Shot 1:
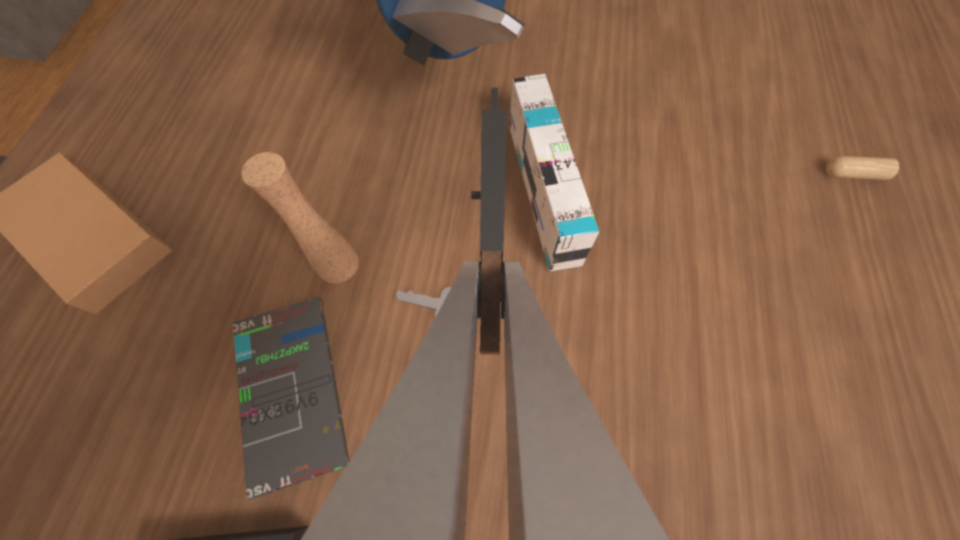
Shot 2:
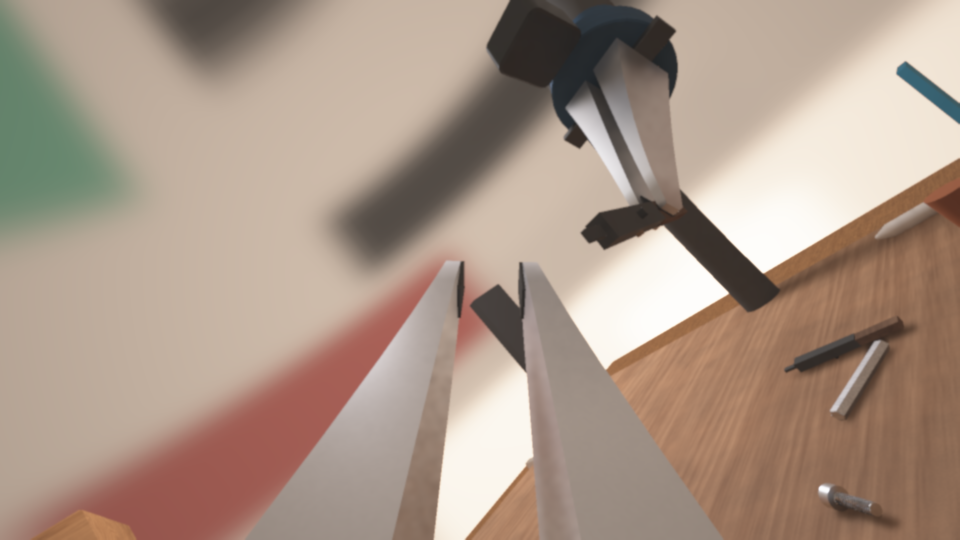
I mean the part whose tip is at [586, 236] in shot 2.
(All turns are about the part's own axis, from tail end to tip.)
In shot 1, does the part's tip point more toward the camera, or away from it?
away
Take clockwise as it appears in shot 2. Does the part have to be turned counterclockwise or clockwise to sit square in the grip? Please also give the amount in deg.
counterclockwise, 1 degree
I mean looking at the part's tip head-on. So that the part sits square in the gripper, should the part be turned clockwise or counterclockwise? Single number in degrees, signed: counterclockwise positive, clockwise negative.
1
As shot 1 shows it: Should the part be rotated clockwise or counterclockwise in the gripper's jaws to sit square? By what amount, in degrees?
clockwise, 1 degree
